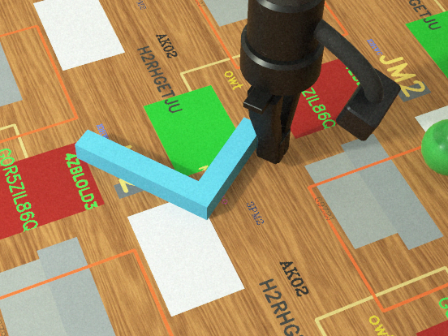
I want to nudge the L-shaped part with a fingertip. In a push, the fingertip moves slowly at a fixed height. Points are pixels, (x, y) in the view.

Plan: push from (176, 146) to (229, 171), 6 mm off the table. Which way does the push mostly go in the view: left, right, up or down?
right

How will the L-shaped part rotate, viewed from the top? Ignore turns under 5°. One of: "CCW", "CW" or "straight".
CW
